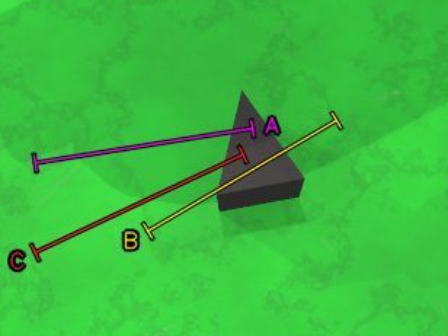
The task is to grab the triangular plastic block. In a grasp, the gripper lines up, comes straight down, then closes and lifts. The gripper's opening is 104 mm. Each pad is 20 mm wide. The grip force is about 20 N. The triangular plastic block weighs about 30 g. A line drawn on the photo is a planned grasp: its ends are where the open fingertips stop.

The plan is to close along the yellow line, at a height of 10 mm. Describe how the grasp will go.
It's held firmly, and lifts cleanly.
